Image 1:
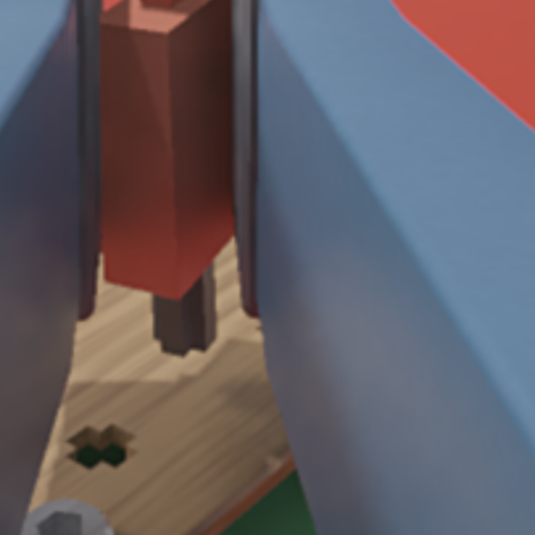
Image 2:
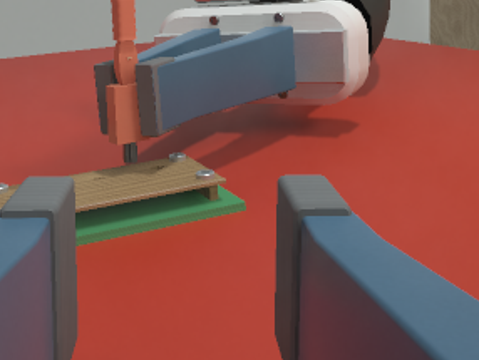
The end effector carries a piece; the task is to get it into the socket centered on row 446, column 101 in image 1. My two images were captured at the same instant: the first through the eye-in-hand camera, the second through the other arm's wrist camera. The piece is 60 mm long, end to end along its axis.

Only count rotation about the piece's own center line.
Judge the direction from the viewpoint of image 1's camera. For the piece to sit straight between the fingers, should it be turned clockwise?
no

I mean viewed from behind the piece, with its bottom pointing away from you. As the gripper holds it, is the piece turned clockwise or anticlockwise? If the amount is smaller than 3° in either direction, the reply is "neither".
clockwise

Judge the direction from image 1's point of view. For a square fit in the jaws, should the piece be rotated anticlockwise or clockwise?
anticlockwise

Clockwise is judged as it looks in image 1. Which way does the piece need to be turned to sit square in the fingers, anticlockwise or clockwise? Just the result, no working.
anticlockwise

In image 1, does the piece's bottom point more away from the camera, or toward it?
away
